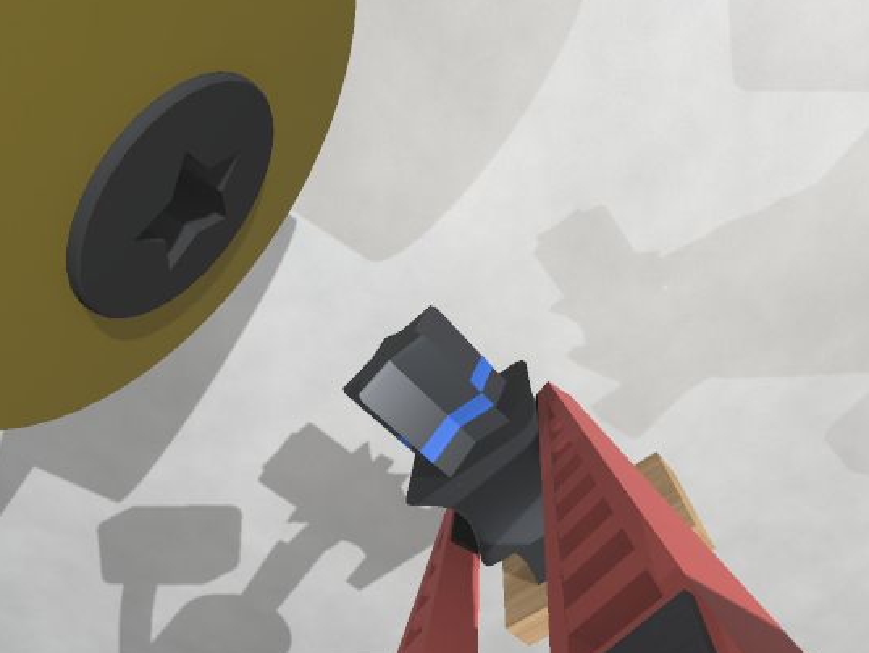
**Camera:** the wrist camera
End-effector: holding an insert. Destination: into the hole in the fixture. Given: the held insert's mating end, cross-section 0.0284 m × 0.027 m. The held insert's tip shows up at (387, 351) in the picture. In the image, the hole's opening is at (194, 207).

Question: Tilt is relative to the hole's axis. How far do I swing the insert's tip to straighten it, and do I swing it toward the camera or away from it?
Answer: 10°, away from the camera

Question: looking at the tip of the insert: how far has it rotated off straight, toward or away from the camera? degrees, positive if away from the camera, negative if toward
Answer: -10°

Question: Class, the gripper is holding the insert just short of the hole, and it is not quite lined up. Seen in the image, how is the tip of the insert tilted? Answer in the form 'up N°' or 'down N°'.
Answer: up 12°

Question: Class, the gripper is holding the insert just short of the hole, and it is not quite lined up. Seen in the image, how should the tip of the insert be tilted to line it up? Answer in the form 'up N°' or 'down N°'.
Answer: down 12°

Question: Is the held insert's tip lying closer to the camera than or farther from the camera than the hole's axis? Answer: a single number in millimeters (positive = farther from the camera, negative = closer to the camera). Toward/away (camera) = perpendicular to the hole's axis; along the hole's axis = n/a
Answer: -1

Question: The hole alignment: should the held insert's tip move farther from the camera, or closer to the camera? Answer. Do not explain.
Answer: Farther

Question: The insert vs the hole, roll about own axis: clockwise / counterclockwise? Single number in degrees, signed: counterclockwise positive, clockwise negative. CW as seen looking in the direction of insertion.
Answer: -1

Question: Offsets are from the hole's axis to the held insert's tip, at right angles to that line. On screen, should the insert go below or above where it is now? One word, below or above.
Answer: above

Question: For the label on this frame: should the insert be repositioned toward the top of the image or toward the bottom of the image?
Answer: Top

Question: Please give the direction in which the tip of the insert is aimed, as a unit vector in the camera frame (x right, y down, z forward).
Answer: [-0.63, -0.67, -0.39]

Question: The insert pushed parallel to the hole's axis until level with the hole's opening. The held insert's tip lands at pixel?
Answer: (178, 224)

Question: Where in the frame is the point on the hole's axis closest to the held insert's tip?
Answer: (398, 334)
